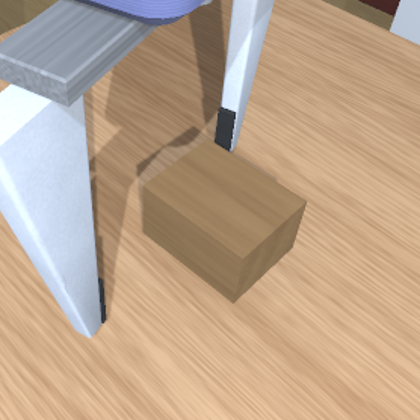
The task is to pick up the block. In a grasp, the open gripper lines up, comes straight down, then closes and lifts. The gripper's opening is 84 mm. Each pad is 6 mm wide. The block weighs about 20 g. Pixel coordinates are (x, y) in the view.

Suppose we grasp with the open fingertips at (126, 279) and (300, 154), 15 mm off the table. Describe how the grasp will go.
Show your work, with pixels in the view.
Way in: clear.
The fingers overlap it by 9 mm from their tips.
Width at the pads: 32 mm
Once gripped, the pads press on it head-on.
Weight: about 20 g
Center of mass: (219, 217), 1 mm horizontally from the middle of where it's gripped
The pads can hold that.
Answer: It's held firmly, and lifts cleanly.
